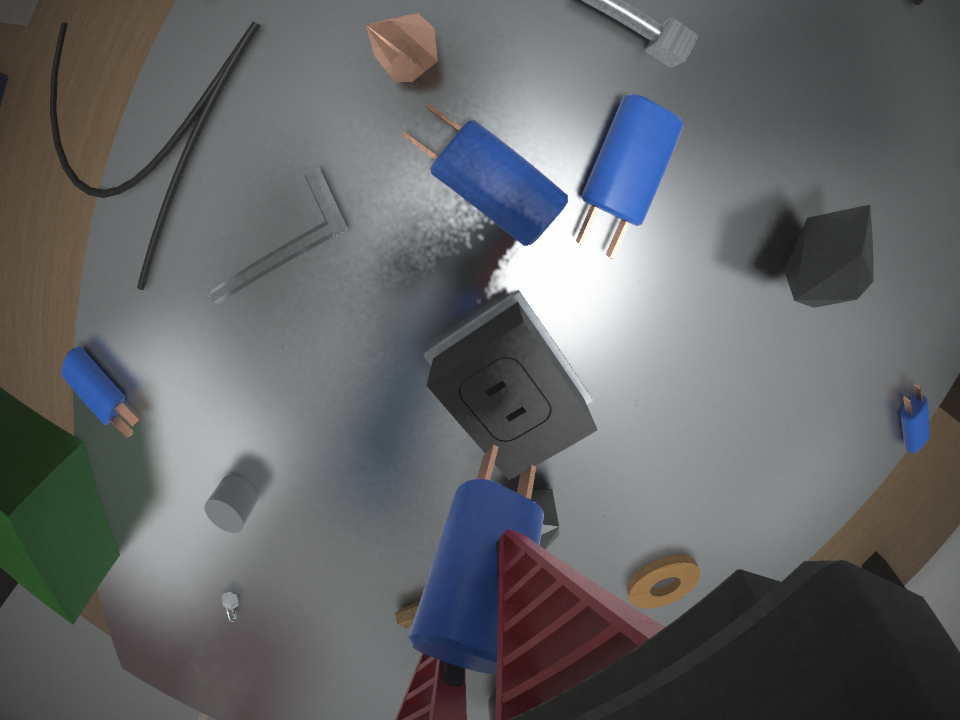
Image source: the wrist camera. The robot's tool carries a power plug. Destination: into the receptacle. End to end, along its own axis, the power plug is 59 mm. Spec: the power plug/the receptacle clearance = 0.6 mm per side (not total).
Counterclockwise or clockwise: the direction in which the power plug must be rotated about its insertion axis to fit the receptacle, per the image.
clockwise
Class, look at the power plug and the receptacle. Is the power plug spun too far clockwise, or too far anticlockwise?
anticlockwise
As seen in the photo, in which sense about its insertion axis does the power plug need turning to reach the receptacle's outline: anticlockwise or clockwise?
clockwise
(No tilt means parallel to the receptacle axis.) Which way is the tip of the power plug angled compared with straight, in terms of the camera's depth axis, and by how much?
Toward the camera, 10°
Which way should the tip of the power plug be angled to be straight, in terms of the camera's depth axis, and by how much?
Away from the camera, 10°
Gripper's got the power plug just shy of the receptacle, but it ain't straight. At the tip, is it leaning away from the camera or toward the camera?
Toward
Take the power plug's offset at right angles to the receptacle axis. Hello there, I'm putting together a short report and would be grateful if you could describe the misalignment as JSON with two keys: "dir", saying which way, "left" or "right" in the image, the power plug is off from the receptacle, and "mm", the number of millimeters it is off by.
{"dir": "left", "mm": 0.7}
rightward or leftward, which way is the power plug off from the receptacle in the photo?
leftward
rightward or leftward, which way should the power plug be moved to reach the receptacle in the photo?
rightward
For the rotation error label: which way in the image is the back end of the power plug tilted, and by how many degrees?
Left, 13°
